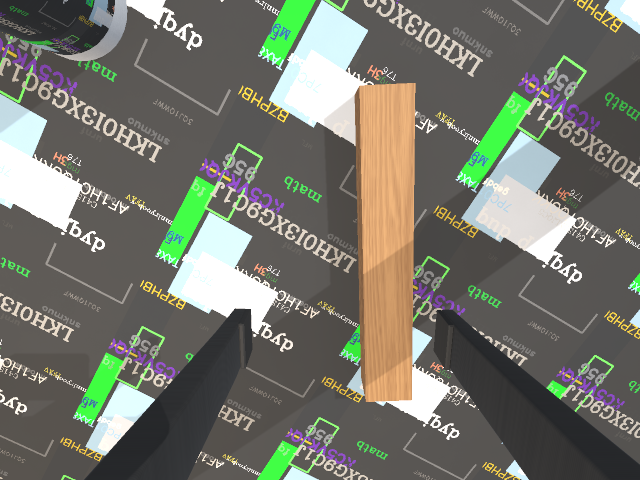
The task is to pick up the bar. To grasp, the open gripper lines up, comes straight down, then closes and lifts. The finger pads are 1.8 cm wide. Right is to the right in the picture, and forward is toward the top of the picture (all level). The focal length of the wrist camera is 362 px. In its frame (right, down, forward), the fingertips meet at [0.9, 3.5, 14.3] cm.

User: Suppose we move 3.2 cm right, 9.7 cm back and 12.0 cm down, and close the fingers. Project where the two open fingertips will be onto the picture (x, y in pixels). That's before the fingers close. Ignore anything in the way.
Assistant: [326, 374] and [419, 374]

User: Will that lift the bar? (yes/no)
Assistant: yes
